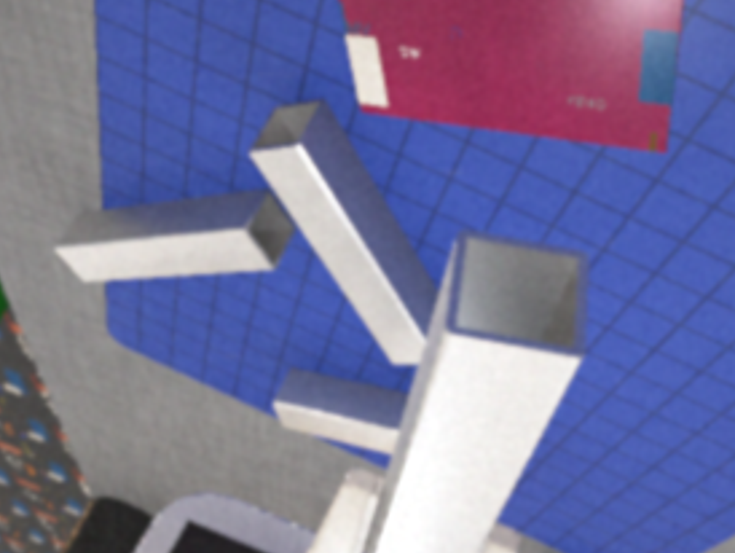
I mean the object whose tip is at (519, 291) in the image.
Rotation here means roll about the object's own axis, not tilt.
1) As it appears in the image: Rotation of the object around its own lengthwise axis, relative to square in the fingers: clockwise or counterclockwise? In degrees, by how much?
counterclockwise, 13.2°
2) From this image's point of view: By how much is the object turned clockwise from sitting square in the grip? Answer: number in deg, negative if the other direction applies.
-13.2
